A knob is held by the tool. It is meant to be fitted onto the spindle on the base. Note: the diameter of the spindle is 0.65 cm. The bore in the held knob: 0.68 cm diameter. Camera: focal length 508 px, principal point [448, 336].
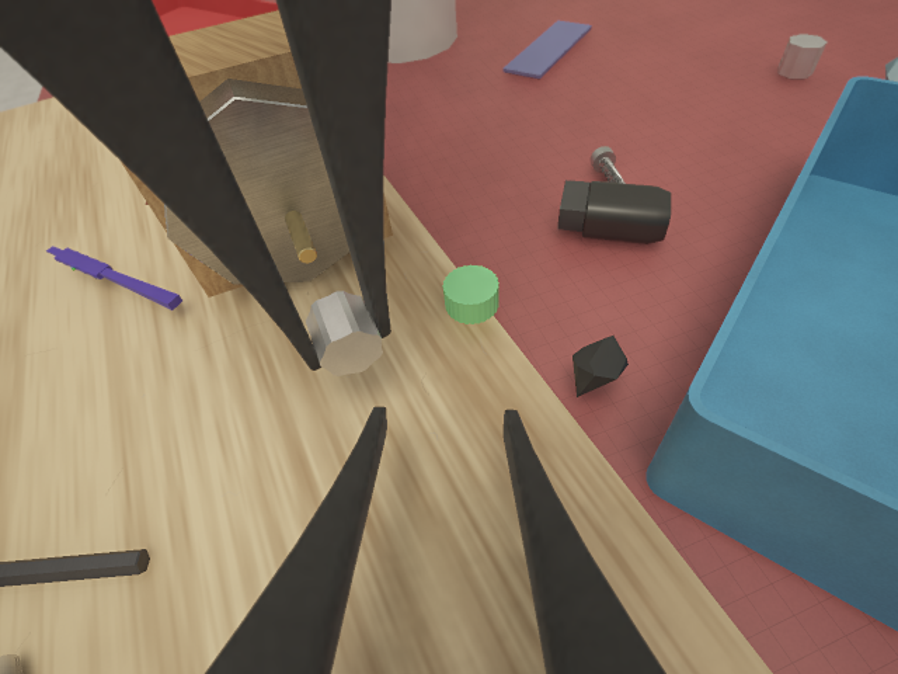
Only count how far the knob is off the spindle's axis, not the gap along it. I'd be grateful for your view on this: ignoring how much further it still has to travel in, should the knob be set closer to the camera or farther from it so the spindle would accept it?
farther

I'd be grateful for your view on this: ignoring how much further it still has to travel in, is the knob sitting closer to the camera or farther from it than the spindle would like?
closer

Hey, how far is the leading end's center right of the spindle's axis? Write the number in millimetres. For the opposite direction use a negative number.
+1.8
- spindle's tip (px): [308, 256]
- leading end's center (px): [336, 313]
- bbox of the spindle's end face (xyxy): [299, 249, 316, 263]
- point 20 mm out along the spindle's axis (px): [322, 293]

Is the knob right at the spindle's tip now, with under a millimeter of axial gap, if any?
no
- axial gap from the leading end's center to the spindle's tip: 32.2 mm
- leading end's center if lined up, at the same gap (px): [332, 318]
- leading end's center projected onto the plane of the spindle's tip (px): [311, 251]
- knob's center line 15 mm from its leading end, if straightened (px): [350, 348]
